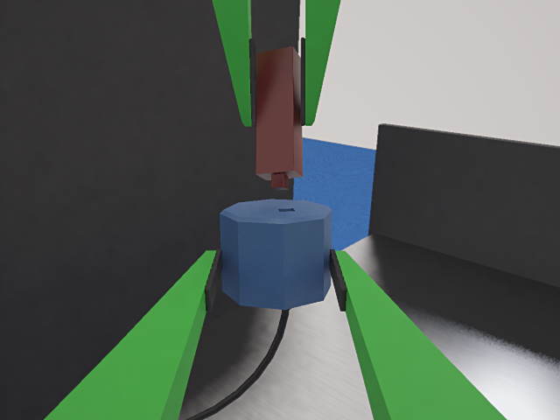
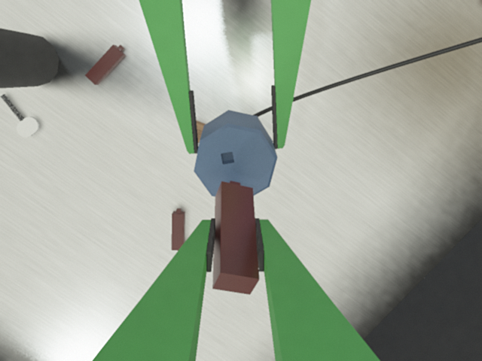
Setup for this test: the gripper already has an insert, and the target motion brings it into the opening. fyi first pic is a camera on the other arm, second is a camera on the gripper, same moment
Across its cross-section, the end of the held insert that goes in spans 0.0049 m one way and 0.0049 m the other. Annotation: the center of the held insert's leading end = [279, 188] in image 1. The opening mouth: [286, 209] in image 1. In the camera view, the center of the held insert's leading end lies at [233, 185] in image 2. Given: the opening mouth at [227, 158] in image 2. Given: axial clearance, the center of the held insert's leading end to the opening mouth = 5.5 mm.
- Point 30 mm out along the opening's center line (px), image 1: [285, 119]
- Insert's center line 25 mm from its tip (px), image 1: [279, 122]
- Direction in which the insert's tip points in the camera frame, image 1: [0.00, 0.99, -0.17]
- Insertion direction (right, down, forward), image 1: [0.01, 0.98, 0.19]
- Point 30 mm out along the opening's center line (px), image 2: [226, 183]
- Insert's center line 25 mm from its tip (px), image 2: [234, 228]
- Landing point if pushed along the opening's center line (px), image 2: [233, 180]
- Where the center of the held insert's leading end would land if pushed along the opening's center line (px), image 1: [279, 204]

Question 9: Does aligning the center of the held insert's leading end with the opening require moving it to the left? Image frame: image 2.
Yes

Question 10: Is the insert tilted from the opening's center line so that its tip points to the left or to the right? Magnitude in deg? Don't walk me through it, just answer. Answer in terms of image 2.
1° left

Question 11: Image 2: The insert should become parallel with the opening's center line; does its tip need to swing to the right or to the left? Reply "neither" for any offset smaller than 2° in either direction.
neither

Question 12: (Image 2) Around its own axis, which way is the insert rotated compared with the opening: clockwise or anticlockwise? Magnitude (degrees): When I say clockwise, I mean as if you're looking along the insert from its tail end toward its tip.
27° clockwise

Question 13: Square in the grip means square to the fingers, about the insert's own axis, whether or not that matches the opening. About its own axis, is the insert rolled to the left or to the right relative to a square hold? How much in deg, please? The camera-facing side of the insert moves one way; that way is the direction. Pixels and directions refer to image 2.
18° right

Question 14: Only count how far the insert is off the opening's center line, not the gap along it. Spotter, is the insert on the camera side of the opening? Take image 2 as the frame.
No

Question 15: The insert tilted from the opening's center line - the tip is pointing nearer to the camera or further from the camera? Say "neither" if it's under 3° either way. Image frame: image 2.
Nearer

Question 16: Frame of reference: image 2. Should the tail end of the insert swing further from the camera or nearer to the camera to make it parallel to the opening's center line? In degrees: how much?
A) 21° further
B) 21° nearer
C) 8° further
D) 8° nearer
B

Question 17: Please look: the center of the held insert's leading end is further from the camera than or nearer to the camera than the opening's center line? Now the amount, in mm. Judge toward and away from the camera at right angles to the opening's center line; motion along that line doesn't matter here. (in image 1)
11.0 mm further

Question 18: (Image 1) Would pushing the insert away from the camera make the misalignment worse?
Yes
